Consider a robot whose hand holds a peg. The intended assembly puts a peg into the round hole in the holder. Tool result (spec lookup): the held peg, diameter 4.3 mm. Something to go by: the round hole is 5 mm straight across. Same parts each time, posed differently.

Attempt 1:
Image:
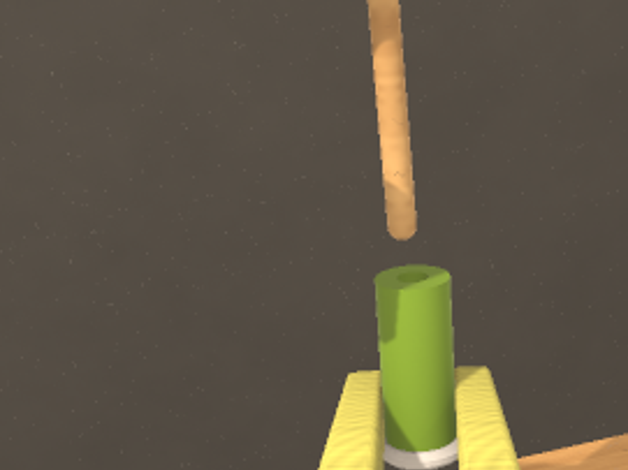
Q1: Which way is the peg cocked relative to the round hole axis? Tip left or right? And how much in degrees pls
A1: Right, 1 degree
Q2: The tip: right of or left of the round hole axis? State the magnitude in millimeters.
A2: Left, 1.1 mm
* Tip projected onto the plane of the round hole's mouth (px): x=405, y=278
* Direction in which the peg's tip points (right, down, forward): [0.07, 0.92, 0.39]
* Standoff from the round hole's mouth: 6.3 mm

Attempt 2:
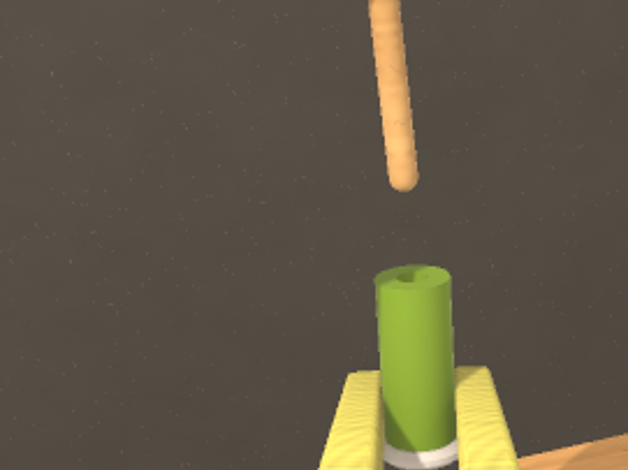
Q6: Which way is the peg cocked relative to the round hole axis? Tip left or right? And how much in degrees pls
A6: Right, 3 degrees
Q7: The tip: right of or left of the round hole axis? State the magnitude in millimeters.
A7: Left, 0.4 mm
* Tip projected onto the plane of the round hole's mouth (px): x=409, y=274
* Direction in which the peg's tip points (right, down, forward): [0.10, 0.92, 0.37]
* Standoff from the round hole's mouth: 13.3 mm

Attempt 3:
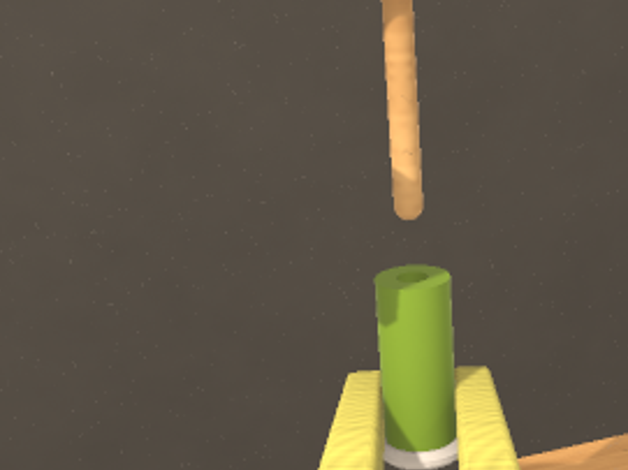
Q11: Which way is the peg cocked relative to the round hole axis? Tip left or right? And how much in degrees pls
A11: 0 degrees
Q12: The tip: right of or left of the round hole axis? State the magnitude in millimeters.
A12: 0.0 mm
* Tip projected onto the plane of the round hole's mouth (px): x=412, y=277
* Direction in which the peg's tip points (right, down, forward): [0.05, 0.93, 0.35]
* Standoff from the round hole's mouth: 9.1 mm

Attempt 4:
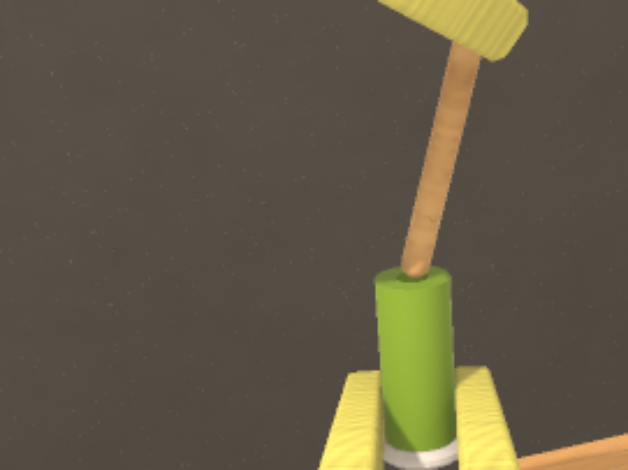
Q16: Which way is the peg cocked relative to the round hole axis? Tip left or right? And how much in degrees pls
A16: Left, 15 degrees
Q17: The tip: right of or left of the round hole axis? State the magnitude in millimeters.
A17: Right, 0.1 mm
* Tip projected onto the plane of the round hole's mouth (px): x=412, y=277
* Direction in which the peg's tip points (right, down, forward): [-0.21, 0.85, 0.47]
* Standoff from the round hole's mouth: 0.3 mm
